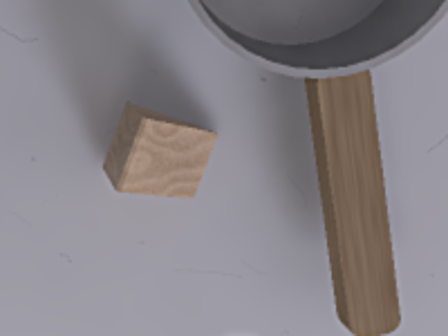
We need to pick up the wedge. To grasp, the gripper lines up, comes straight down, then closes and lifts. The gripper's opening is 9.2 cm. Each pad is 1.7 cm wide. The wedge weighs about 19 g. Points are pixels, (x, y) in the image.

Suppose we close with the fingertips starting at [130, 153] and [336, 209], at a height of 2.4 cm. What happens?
A finger hits the wedge on the way in.
